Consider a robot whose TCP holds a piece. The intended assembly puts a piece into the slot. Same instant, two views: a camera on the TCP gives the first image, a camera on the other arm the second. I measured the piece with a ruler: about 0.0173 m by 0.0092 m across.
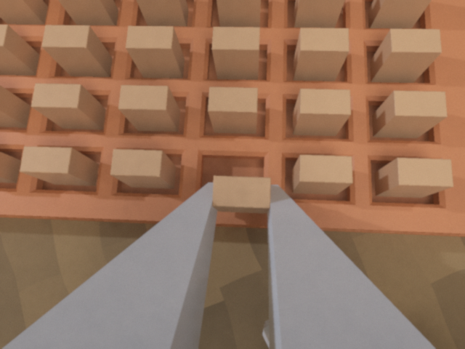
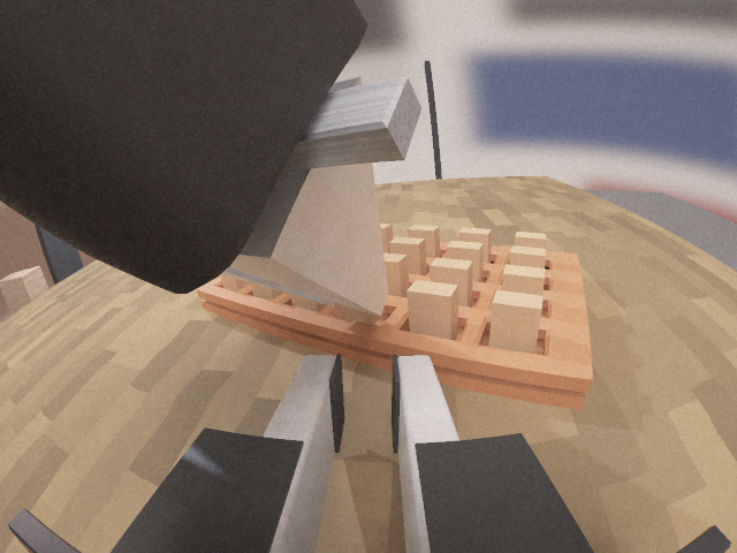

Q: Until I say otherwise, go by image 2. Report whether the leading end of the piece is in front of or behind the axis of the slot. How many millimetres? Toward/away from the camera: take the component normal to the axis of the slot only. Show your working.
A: Image 2: lower end at (360, 315), slot at (364, 308)
Image 1: lower end at (243, 199), slot at (232, 175)
Let g be the gap along the axis, d the offset away from image 2's camera, and s the offset to the right in image 2
s ≈ -2.0 mm
In image 2 it looks -2.2 mm out along the axis: 0.87 g + 0.5 d = -2.2
In image 1 it looks -9.6 mm out along the axis: 0.22 g + 0.91 d + 0.35 s = -9.6
Solving: g = 3.6 mm, d = -10.6 mm
Final answer: In front, 10.6 mm
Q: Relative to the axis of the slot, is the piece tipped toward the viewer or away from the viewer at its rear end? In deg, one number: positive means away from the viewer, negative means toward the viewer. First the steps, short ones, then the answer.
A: Lower end at (360, 315)
10 mm back along its center line: (356, 293)
If it were straight, that would be at (357, 293)
The difference has a component of 0.4 px toward the viewer
At about 1.17 px/mm, that's 0.4 / 1.17 = 0.3 mm
Its rear end leans asin(0.3 / 10) = 2° that way, so its lower end points away from the viewer
Final answer: -2
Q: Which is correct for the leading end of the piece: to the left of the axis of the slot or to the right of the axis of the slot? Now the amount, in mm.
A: Left, 2.0 mm
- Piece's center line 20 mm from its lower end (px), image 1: (241, 193)
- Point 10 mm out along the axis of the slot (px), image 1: (230, 169)
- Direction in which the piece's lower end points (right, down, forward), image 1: [0.05, 0.17, 0.98]
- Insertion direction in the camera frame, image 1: [0.05, 0.22, 0.97]
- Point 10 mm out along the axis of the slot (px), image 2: (361, 288)
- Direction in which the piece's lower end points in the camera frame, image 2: [0.14, 0.89, 0.44]
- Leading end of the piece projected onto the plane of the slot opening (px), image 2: (362, 322)
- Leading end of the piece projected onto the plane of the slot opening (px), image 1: (243, 201)
